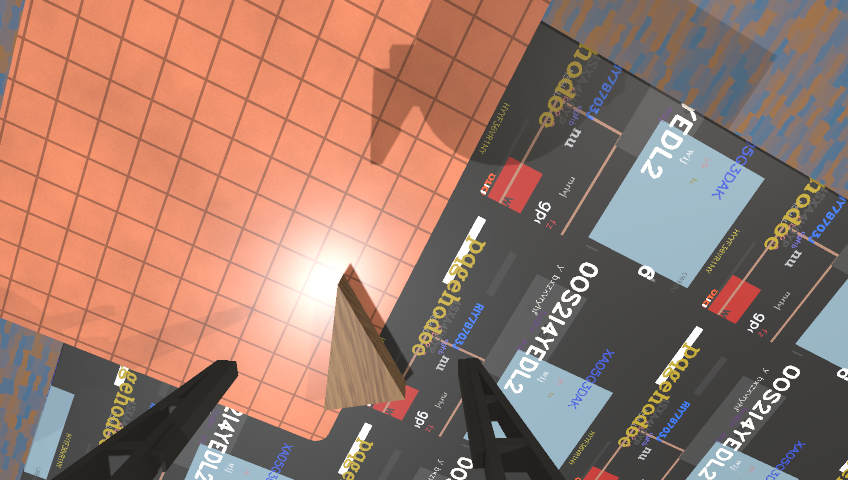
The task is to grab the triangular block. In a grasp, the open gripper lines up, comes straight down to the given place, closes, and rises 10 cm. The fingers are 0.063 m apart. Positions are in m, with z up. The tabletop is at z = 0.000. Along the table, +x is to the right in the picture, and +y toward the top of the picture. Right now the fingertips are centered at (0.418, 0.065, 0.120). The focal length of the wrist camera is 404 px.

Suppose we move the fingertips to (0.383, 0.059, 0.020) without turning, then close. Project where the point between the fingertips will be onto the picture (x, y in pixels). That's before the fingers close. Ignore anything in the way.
(314, 273)

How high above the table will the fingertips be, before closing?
0.020 m

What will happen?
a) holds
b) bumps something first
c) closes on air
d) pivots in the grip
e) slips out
c

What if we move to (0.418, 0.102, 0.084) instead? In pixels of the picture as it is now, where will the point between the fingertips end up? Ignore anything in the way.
(360, 216)

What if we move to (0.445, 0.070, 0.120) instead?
(441, 352)

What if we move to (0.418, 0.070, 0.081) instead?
(365, 299)

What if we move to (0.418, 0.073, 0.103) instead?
(355, 317)

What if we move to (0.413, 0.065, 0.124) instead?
(328, 374)

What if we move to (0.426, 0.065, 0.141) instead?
(368, 414)

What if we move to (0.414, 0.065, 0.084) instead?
(354, 312)
